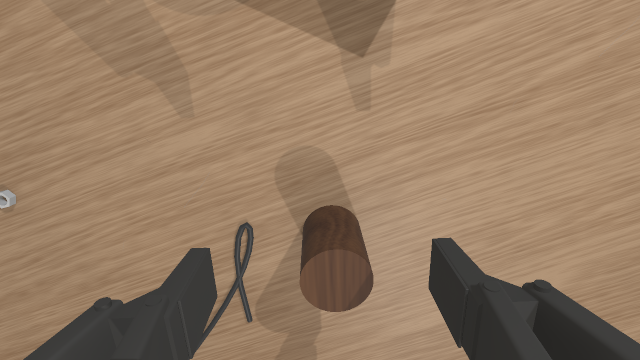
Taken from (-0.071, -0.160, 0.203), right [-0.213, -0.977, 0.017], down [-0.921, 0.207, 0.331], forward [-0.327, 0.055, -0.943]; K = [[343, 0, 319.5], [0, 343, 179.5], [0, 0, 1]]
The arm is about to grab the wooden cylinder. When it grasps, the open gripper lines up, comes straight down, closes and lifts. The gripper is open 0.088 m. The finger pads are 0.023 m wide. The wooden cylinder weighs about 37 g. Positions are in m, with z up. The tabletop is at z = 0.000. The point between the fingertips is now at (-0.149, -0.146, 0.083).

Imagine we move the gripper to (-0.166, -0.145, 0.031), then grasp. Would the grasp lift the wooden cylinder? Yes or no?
Yes
